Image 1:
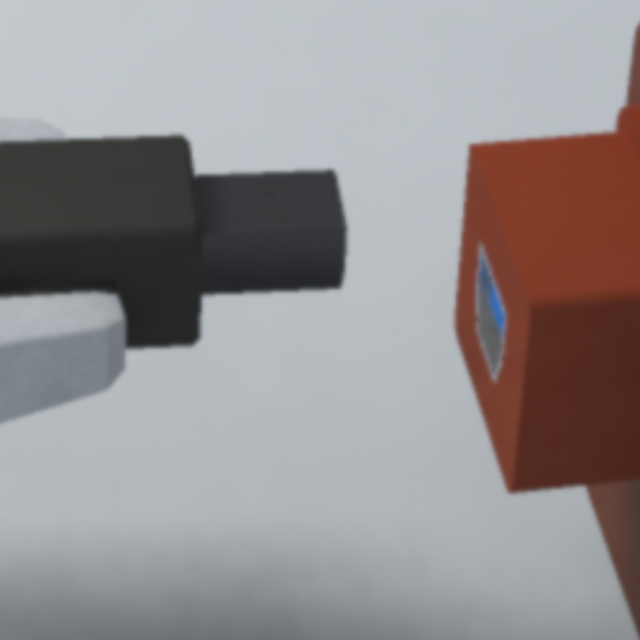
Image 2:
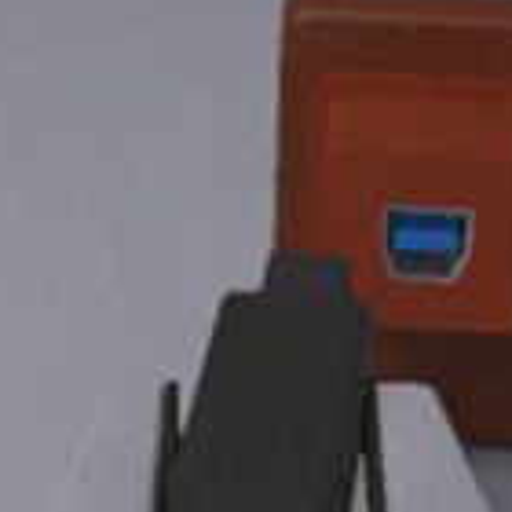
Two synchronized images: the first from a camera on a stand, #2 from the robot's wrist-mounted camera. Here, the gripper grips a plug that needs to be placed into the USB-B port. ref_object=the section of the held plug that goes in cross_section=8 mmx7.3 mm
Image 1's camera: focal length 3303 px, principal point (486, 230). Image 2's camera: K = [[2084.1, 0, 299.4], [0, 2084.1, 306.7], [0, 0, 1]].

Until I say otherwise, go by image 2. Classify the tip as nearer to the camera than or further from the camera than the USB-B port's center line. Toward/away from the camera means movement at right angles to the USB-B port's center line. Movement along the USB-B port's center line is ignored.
Nearer

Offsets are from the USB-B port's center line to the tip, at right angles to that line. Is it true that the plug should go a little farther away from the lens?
Yes

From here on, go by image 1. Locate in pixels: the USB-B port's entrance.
(490, 318)

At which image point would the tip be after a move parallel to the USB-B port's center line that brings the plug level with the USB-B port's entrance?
(459, 222)

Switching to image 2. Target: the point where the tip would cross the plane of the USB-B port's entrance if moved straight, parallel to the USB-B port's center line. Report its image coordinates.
(314, 234)

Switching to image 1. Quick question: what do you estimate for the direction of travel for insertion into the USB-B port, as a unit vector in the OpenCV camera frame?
[0.97, -0.09, 0.22]

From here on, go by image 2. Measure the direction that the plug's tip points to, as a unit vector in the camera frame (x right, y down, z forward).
[0.11, -0.52, 0.85]

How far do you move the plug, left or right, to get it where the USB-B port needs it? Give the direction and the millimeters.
12 mm right

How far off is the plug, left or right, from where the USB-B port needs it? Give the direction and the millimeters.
12 mm left

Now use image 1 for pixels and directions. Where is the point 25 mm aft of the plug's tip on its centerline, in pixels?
(35, 246)

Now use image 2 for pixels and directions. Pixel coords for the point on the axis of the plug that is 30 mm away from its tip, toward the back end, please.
(272, 458)

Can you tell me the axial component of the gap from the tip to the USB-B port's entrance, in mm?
10 mm

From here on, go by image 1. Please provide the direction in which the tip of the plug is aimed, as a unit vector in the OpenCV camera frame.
[0.99, -0.04, 0.16]

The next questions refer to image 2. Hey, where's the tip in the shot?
(310, 283)

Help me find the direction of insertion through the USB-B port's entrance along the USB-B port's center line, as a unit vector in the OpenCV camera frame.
[0.04, -0.52, 0.85]

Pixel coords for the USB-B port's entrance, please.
(425, 244)

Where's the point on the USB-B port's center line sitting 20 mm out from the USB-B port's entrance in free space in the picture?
(428, 348)

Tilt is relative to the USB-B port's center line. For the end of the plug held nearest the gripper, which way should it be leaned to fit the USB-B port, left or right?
right

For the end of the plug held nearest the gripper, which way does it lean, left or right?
left

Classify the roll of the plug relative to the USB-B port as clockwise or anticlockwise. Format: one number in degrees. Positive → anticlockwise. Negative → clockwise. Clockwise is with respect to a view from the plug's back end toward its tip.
2

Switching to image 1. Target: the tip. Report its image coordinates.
(340, 233)

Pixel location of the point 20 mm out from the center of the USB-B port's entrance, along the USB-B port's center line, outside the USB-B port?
(245, 341)
